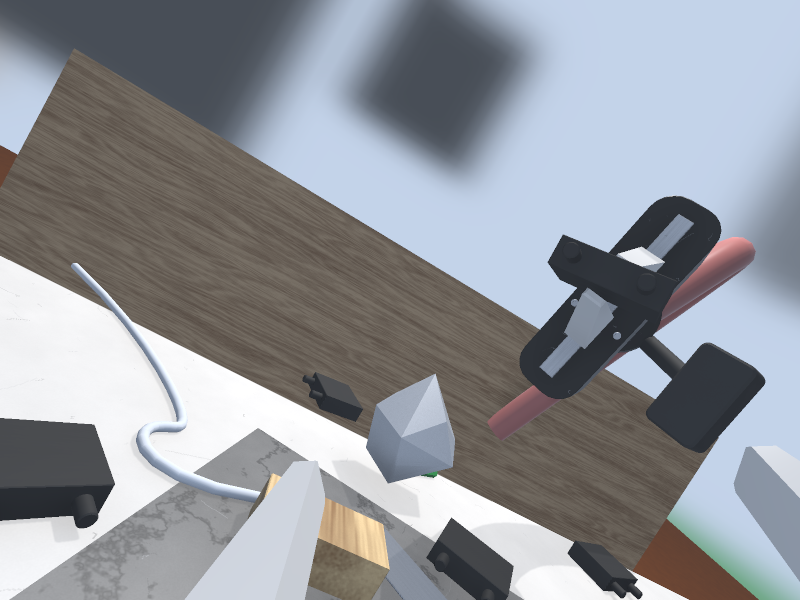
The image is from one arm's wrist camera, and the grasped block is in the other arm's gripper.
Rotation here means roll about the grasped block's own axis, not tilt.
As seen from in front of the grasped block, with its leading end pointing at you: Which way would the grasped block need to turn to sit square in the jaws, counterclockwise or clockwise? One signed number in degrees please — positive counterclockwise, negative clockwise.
-12
